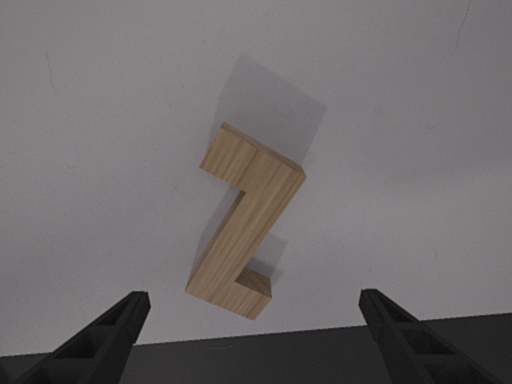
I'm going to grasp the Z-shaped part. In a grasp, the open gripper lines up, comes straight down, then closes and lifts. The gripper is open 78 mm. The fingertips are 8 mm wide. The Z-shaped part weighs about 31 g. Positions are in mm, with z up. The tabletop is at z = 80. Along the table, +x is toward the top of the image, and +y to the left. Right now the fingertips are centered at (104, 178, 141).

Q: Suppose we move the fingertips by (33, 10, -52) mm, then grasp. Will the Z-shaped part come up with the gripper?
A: Yes.
